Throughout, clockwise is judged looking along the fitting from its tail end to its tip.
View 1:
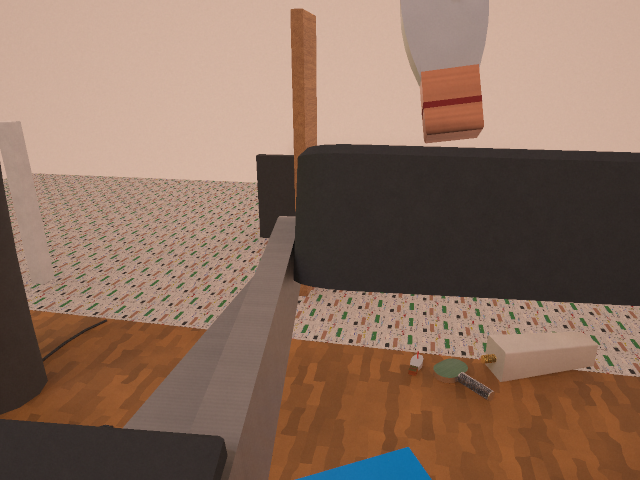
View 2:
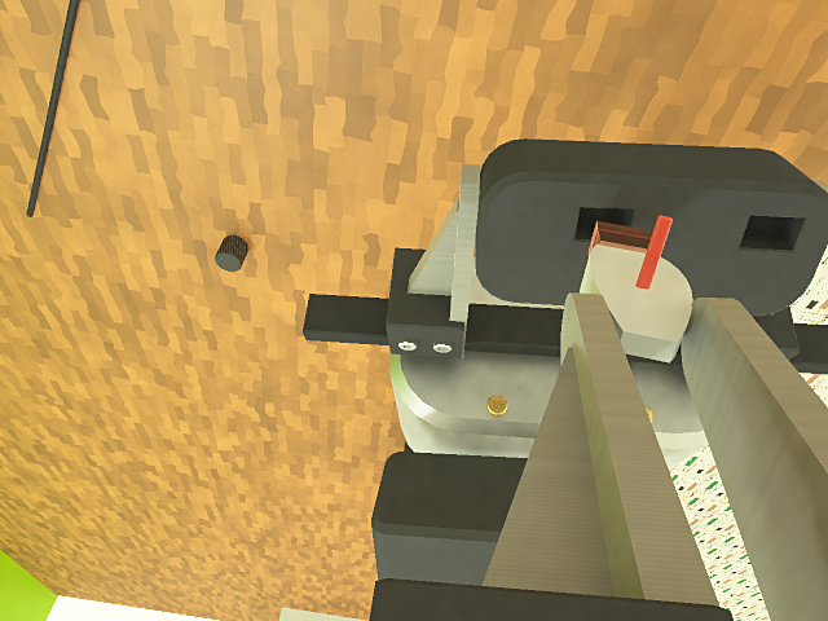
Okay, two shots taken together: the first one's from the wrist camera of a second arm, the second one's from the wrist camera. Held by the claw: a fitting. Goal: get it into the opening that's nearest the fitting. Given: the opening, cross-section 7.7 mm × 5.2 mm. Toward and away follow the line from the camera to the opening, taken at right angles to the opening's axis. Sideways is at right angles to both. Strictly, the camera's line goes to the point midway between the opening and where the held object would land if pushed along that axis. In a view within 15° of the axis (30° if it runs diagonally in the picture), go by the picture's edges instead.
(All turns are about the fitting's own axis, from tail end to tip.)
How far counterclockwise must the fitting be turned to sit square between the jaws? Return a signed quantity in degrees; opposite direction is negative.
8
